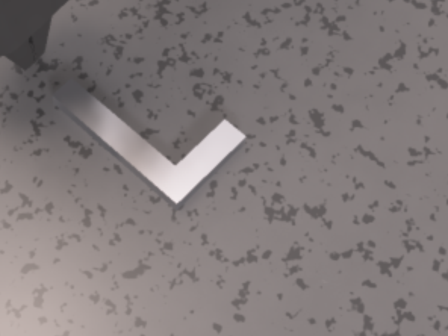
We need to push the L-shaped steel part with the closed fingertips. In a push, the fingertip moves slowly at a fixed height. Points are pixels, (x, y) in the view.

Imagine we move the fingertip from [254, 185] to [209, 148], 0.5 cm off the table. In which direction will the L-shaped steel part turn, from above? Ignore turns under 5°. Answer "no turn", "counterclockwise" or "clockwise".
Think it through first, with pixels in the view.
In the view, it goes mostly left.
The center of mass is at [148, 146].
The push's line passes above the center of mass.
Pushing left, above the center of mass, turns it counterclockwise.
Answer: counterclockwise
